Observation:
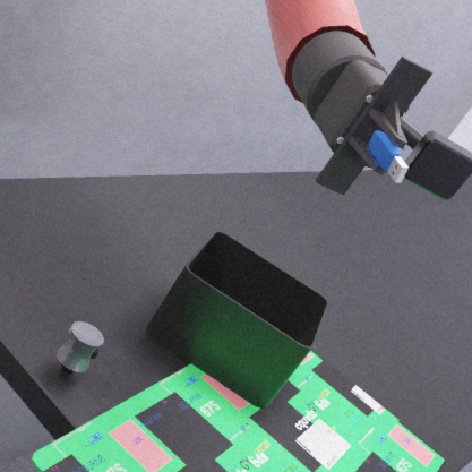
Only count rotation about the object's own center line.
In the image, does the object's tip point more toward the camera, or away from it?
Toward
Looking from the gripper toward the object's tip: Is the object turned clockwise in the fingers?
Yes
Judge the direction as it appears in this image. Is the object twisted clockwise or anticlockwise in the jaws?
Anticlockwise
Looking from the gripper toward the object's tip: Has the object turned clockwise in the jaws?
Yes
